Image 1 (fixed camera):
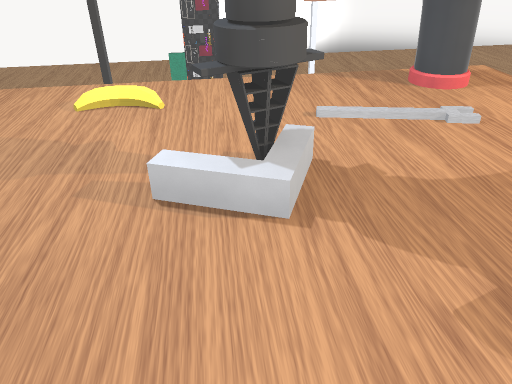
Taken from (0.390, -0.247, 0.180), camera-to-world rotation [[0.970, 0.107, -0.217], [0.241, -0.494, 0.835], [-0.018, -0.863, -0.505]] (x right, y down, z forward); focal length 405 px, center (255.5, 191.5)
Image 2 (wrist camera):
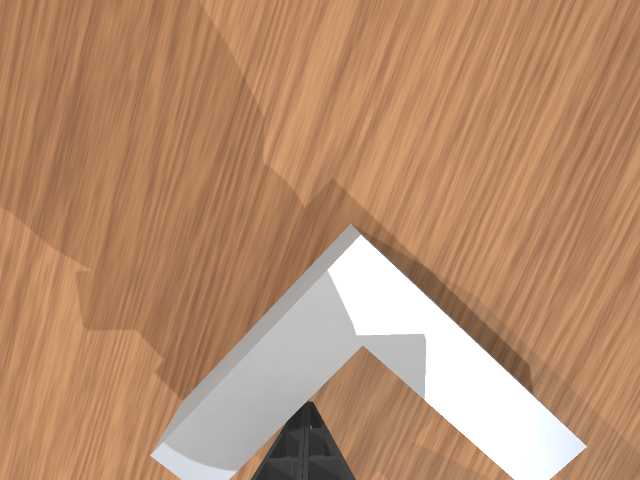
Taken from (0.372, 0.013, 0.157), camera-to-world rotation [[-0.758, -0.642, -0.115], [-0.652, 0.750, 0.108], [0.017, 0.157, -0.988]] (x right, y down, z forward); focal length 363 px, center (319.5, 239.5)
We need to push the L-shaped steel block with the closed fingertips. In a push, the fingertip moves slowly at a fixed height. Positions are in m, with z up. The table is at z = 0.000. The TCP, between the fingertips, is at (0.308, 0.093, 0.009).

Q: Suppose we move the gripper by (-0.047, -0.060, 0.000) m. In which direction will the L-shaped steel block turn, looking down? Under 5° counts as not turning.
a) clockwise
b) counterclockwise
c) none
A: b

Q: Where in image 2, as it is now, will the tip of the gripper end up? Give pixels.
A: (473, 379)

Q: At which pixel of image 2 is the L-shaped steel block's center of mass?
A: (363, 362)

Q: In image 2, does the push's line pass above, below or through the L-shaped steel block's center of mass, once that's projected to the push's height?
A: Below it
